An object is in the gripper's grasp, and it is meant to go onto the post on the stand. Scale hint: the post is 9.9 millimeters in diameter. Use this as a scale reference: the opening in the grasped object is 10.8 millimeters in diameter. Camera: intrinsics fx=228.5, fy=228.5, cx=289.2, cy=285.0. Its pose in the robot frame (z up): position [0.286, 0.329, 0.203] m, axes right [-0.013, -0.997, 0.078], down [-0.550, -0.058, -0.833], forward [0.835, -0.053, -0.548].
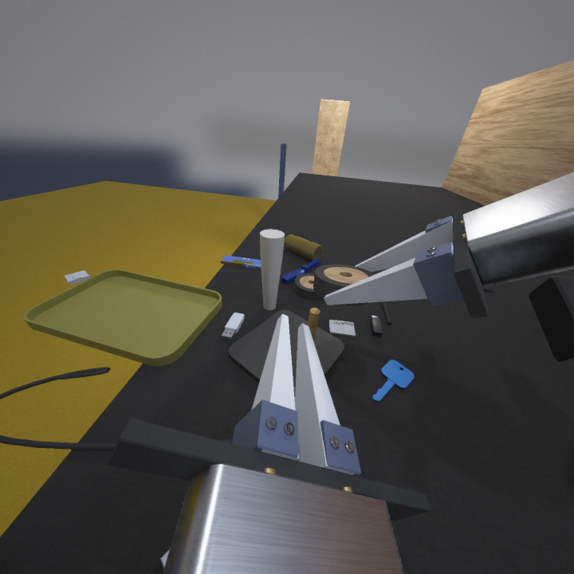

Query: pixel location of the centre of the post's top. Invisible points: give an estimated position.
(315, 310)
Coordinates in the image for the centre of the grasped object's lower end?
(343, 291)
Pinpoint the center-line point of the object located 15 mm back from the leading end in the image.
(345, 275)
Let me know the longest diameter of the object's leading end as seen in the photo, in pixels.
62 px
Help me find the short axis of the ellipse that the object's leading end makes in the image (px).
25 px
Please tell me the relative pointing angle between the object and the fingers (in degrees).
57.1°
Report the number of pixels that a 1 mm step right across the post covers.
1.0
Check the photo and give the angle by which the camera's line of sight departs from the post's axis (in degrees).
51.4°
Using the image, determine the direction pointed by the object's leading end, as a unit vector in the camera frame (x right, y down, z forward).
[-0.06, 0.91, 0.41]
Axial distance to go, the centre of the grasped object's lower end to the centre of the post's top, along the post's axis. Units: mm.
33.8 mm
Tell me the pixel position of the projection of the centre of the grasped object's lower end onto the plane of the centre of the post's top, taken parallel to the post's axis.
(335, 320)
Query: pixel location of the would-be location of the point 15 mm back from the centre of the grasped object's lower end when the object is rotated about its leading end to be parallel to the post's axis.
(346, 276)
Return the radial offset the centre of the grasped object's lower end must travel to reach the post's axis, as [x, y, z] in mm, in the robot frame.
[13.1, 18.2, 0.0]
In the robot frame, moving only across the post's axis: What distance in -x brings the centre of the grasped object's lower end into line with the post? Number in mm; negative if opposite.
-13.1
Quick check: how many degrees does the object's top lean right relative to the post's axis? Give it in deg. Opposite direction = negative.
-3.5
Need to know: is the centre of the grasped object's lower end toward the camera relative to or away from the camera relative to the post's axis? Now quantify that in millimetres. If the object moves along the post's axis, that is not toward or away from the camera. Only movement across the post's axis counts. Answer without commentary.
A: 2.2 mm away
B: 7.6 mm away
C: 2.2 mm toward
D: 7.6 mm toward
D
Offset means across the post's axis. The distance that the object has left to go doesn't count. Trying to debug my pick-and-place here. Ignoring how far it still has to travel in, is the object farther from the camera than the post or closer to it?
Closer
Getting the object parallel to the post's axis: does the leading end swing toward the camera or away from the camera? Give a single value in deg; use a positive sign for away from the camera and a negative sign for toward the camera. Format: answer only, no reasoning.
8.4
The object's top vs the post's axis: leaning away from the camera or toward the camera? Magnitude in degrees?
Away, 8.4°
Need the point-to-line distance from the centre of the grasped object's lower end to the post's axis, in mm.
22.4 mm
